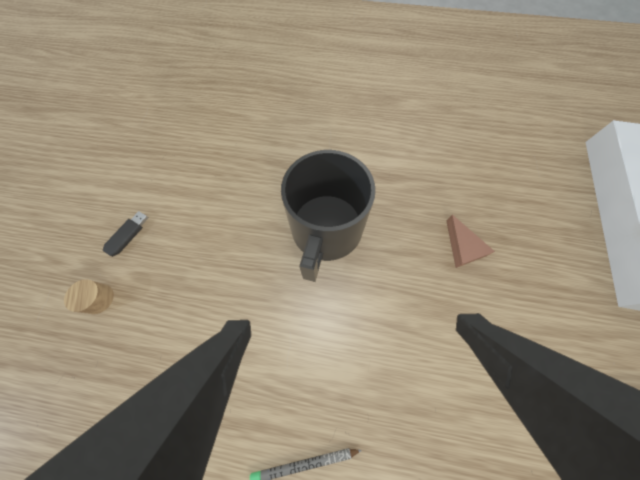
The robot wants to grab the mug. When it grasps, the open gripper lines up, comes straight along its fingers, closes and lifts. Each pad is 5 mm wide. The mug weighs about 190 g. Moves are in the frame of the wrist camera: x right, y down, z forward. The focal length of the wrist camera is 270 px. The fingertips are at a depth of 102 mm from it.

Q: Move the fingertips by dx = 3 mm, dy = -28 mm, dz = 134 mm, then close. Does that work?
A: Yes.

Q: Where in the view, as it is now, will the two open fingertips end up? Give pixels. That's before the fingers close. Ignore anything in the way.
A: (293, 246) and (381, 243)

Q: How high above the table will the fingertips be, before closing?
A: 45 mm
